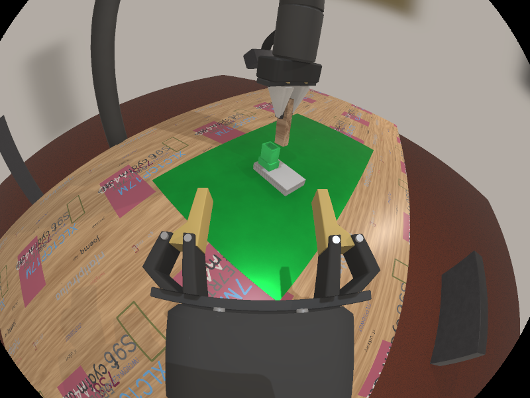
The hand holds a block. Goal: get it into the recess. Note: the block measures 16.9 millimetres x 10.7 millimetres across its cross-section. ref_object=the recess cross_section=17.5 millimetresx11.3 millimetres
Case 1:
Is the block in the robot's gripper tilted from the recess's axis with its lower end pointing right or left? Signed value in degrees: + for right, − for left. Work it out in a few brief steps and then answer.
Lower end at [281, 144]
50 mm back along its center line: [285, 110]
If it were straight, that would be at [287, 112]
The difference has a component of 2.2 px left
At about 0.76 px/mm, that's 2.2 / 0.76 = 2.9 mm
Its tail end leans asin(2.9 / 50) = 3° that way, so its lower end points right
=> 3
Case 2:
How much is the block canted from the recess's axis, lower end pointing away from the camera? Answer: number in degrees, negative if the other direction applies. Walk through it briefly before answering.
If it were straight, the block would be seen about 61° from end-on
It's seen about 67° from end-on
Its tail end leans 67 - 61 = 6° away from the camera, so its lower end points towards the camera
=> -6
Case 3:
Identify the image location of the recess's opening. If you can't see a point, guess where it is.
[271, 145]
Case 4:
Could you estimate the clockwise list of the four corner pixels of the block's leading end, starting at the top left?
[275, 143], [279, 141], [287, 145], [282, 146]
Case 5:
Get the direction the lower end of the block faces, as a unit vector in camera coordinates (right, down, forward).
[-0.06, 0.79, 0.61]
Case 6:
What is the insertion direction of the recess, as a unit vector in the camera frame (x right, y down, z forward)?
[-0.10, 0.71, 0.70]
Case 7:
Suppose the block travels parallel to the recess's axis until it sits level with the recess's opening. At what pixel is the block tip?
[280, 148]
